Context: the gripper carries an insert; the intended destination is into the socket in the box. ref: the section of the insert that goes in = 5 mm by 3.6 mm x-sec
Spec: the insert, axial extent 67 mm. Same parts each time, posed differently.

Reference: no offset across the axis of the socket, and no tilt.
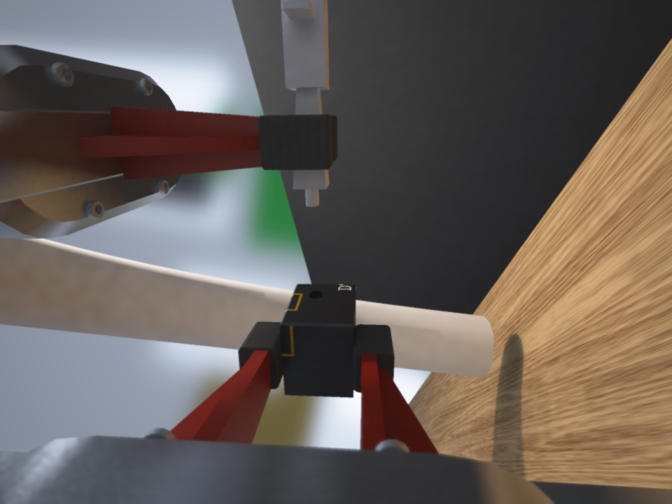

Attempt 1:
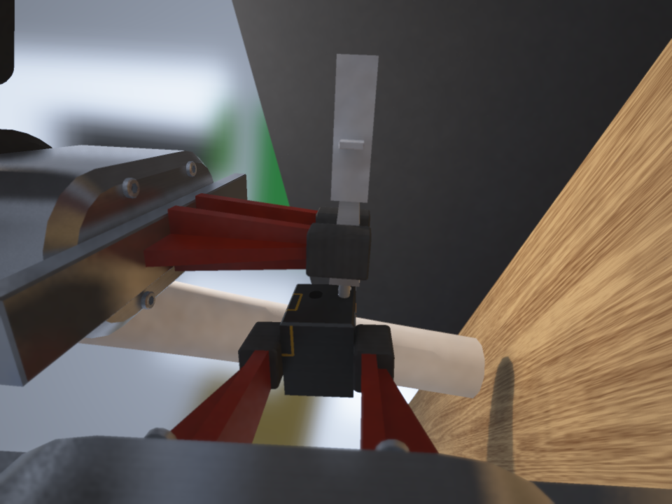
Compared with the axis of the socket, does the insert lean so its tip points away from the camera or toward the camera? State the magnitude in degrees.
Away, 1°
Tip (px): x=344, y=294
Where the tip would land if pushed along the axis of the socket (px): x=344, y=295
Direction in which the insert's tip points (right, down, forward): [-0.05, 0.93, 0.35]

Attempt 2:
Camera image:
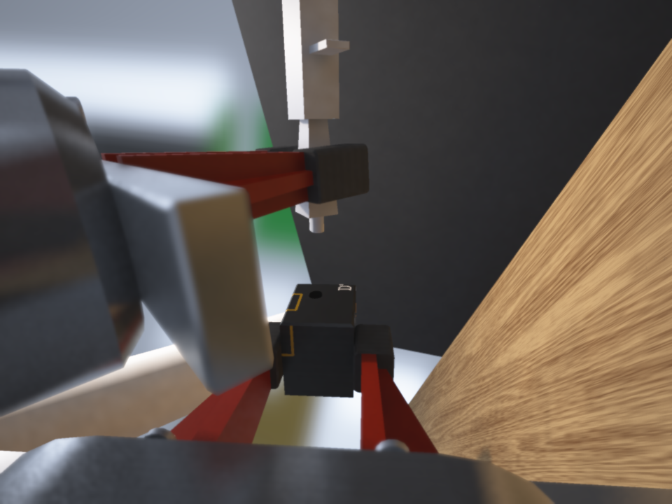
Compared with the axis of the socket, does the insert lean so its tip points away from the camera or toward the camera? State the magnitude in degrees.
0°
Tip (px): x=316, y=230
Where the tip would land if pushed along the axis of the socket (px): x=319, y=296
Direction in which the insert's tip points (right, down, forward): [0.01, 0.94, 0.34]

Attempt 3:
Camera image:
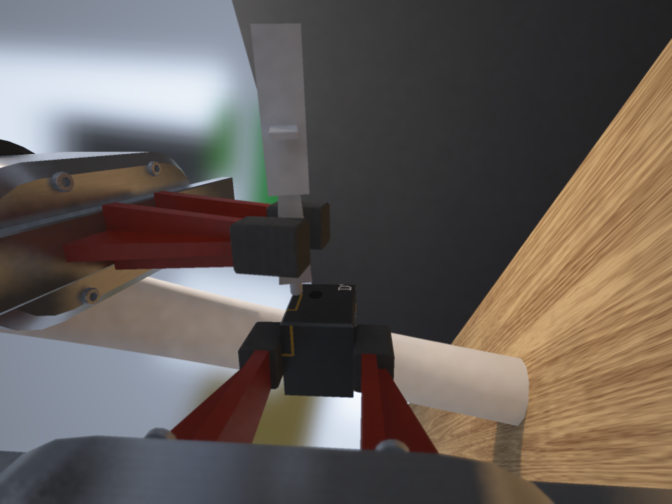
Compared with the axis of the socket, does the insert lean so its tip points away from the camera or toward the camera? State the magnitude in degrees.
Away, 7°
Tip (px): x=296, y=290
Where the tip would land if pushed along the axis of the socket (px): x=297, y=305
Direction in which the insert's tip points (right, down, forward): [0.02, 0.89, 0.45]

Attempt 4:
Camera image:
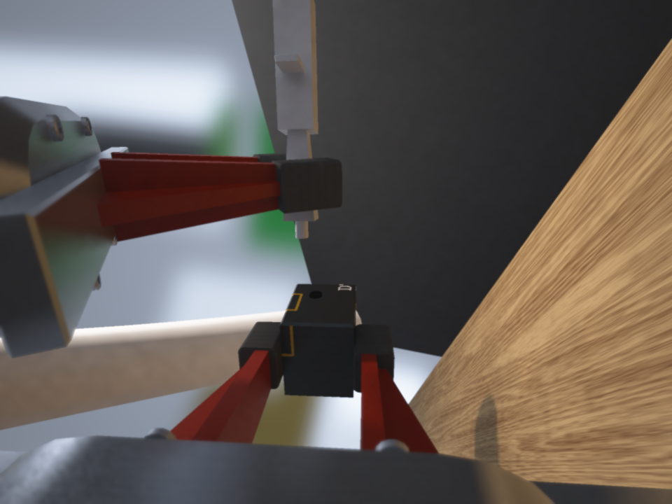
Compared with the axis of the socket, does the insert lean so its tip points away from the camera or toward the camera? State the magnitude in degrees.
Toward, 10°
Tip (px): x=302, y=237
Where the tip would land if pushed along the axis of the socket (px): x=304, y=292
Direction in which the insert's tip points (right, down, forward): [0.01, 0.99, 0.17]

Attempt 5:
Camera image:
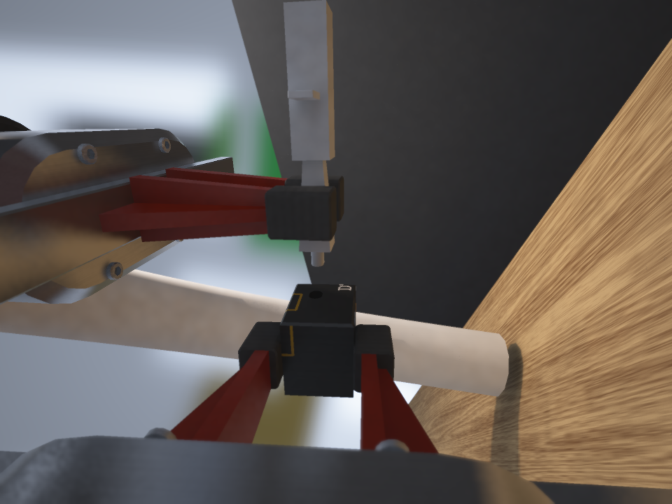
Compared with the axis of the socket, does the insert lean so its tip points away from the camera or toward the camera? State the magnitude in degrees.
0°
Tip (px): x=318, y=263
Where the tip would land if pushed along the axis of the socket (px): x=319, y=297
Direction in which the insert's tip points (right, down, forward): [0.02, 0.94, 0.33]

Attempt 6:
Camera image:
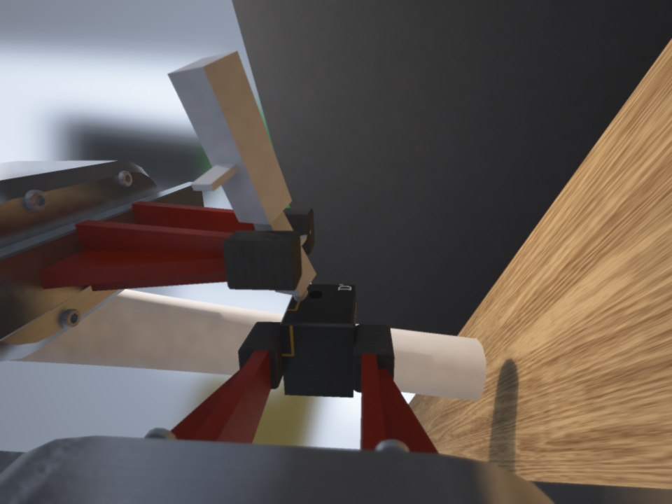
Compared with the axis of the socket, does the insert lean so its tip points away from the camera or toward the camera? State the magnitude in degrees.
Away, 17°
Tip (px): x=301, y=295
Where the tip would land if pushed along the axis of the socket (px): x=301, y=300
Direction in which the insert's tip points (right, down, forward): [0.24, 0.77, 0.59]

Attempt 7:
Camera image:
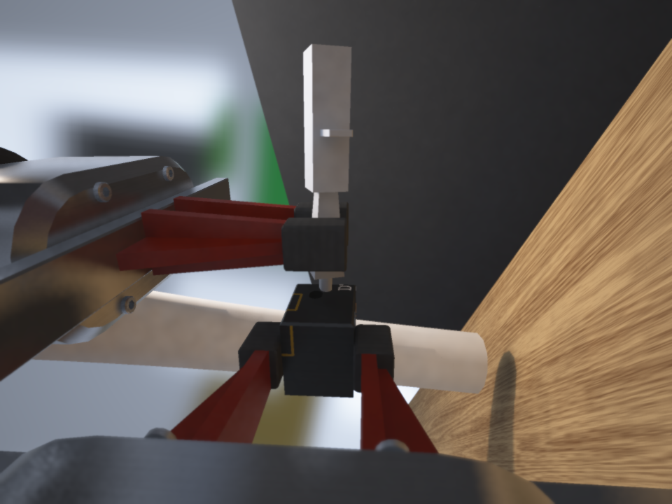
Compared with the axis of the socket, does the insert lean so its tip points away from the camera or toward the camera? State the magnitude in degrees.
Toward, 1°
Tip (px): x=325, y=288
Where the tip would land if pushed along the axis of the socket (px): x=325, y=295
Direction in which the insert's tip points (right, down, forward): [-0.01, 0.95, 0.31]
